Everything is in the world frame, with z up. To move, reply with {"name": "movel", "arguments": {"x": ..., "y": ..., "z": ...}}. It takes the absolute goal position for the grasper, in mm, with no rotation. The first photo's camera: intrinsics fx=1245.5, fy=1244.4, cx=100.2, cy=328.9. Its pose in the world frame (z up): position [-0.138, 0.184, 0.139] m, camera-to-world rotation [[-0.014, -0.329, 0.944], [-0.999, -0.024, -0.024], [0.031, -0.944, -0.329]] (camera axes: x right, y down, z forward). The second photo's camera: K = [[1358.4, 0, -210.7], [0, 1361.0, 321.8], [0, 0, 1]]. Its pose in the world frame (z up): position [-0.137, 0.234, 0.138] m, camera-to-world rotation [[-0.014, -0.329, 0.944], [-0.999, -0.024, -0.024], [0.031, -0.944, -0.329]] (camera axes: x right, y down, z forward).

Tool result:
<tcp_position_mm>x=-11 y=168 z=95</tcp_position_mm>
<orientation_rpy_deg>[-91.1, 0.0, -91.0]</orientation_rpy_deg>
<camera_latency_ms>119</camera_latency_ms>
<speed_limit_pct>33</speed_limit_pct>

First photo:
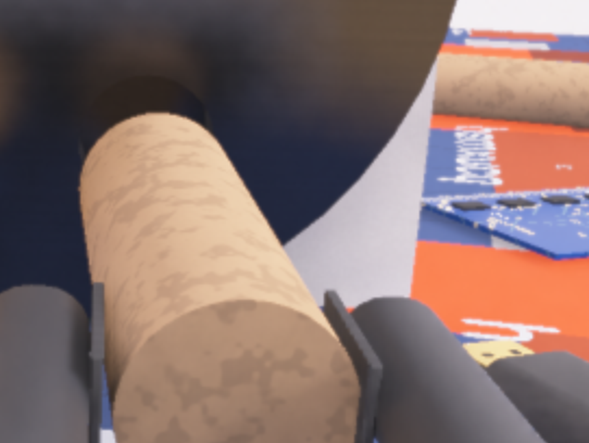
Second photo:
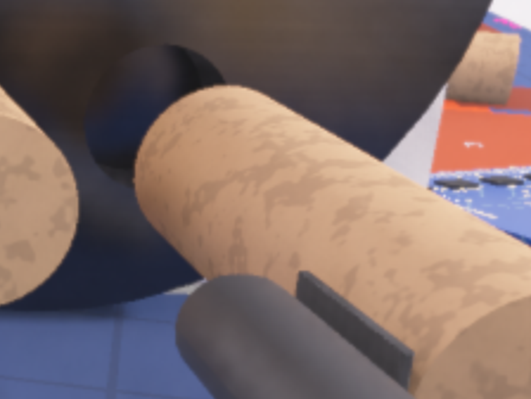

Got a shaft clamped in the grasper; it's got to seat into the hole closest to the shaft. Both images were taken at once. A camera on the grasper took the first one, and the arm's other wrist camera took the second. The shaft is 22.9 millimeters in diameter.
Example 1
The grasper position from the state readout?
x=-11 y=168 z=95

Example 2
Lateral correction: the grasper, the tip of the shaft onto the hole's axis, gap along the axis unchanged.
{"name": "movel", "arguments": {"x": -11, "y": 168, "z": 96}}

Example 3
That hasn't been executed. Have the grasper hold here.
{"name": "movel", "arguments": {"x": -11, "y": 168, "z": 95}}
